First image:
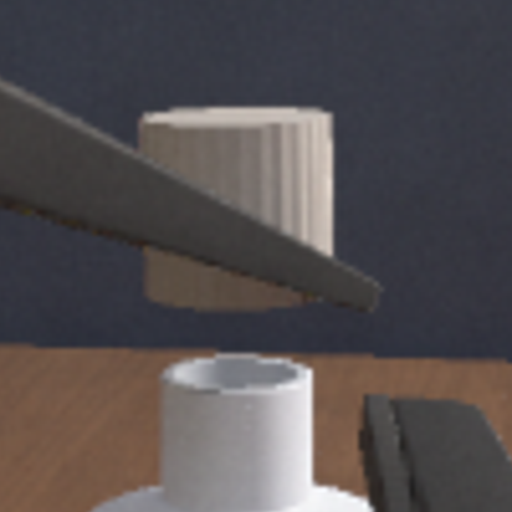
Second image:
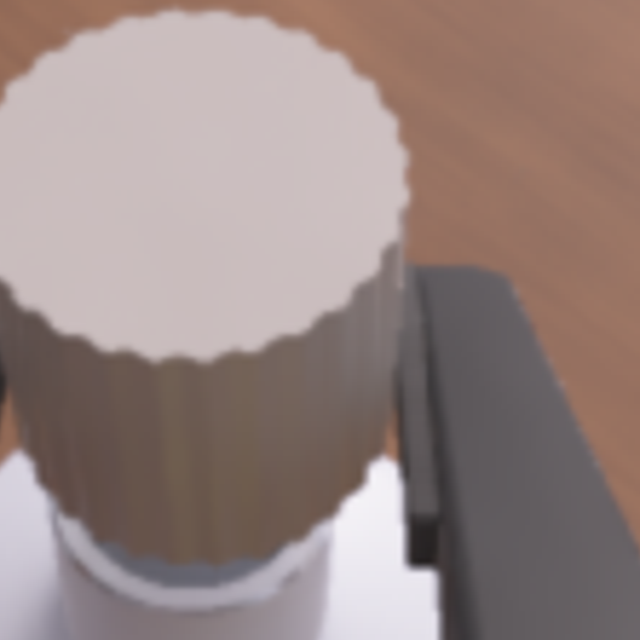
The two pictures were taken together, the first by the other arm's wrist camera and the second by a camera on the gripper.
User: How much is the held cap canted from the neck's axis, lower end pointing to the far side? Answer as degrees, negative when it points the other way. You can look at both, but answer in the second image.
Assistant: -0.3
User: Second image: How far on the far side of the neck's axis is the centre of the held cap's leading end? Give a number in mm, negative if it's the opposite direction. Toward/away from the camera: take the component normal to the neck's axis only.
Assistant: 0
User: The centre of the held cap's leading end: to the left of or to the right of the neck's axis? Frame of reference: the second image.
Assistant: right
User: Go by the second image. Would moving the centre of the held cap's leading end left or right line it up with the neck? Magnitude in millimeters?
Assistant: left, 1 mm
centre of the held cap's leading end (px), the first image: (239, 292)
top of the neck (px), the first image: (236, 373)
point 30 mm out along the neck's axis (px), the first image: (235, 186)
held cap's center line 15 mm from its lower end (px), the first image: (237, 198)
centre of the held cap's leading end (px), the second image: (204, 399)
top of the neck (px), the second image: (192, 482)
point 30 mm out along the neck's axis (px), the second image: (185, 272)
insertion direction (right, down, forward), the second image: [-0.01, 0.51, 0.86]
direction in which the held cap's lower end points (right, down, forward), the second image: [0.02, 0.51, 0.86]
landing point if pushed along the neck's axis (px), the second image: (206, 483)
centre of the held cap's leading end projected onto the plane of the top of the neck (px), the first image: (240, 374)
